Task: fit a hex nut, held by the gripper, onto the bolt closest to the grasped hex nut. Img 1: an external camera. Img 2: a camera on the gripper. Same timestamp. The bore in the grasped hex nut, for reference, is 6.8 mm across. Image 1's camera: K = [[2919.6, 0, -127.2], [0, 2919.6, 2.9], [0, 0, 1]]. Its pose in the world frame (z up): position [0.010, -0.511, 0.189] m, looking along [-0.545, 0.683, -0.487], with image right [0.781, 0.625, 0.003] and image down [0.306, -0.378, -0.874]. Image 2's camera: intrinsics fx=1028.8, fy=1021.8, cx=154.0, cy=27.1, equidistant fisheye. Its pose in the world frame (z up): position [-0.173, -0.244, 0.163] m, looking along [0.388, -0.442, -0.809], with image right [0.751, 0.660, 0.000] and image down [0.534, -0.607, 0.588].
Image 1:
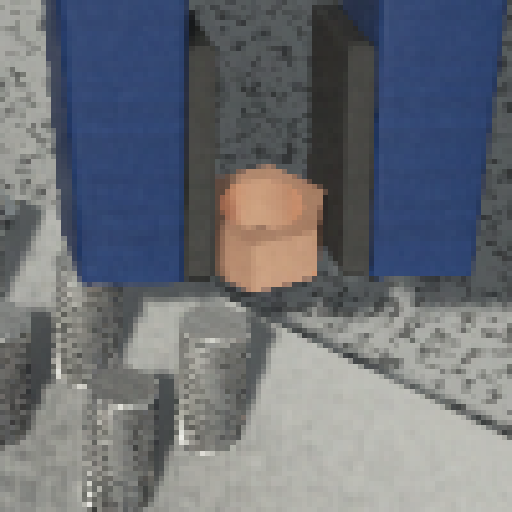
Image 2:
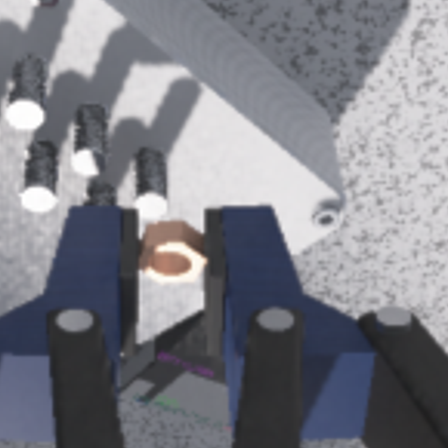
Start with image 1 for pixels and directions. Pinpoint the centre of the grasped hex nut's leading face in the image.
(261, 253)

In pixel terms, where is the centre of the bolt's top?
(215, 322)

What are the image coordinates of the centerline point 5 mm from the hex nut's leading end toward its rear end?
(261, 205)

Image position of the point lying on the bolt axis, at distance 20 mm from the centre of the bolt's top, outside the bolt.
(230, 119)

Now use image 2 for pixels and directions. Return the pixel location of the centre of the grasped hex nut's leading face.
(172, 238)

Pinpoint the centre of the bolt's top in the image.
(150, 206)

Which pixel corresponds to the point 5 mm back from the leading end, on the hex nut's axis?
(170, 263)

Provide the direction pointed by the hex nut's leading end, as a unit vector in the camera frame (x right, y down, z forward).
[0.07, -0.64, 0.77]

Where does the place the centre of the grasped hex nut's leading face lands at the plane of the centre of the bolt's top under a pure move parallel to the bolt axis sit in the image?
(171, 207)

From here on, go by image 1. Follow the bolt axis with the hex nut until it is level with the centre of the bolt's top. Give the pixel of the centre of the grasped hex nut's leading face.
(255, 322)

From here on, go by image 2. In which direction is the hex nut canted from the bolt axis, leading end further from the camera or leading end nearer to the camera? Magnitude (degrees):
nearer, 3.7°

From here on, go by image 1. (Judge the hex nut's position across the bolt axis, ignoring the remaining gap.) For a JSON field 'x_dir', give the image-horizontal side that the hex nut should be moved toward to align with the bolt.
left

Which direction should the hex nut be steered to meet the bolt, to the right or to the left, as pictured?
It should be steered to the left.

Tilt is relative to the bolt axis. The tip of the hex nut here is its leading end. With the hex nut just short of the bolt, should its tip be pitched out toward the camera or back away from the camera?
Out toward the camera

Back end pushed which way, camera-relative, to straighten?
Away from the camera.
